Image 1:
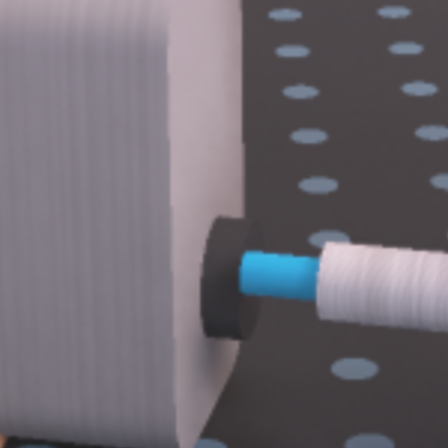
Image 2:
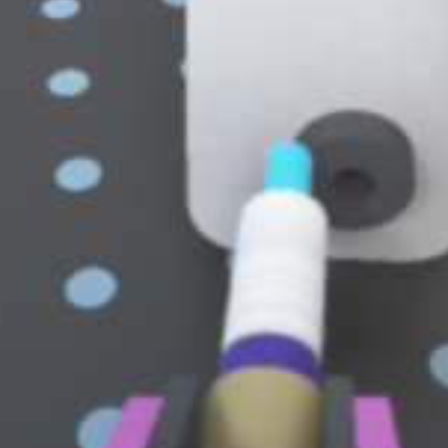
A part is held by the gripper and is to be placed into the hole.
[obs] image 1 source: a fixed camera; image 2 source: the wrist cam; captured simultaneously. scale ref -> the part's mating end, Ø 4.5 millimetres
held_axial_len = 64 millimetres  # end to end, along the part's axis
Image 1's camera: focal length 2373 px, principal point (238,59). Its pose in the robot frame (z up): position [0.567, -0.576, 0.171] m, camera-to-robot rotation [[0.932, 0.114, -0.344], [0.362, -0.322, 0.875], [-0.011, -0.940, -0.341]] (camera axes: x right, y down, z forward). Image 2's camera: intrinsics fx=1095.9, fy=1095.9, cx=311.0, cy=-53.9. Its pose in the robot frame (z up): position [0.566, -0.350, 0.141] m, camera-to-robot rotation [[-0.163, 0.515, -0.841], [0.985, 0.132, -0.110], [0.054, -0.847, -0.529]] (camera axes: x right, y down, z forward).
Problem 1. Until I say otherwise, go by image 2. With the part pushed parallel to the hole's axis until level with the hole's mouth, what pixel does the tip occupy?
(289,152)

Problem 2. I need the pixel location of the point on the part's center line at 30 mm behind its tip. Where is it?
(265,422)

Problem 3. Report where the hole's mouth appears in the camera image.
(352,185)

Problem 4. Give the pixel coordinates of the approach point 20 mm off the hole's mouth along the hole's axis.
(354,346)

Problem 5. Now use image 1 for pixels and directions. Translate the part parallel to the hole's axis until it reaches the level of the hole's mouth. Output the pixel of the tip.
(237,271)

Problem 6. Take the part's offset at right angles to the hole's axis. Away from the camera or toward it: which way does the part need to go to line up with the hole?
away

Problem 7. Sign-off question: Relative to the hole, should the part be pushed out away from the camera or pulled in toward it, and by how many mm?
Out away from the camera, 8 mm

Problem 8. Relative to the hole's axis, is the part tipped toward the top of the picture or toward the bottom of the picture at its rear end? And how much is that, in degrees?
down, 1 degree

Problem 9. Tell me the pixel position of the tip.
(244,272)

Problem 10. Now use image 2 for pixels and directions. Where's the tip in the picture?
(289,158)

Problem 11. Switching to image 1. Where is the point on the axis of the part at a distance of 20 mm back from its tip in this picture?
(430,291)

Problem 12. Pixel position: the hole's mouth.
(251,280)

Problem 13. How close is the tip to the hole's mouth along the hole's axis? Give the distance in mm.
1 mm
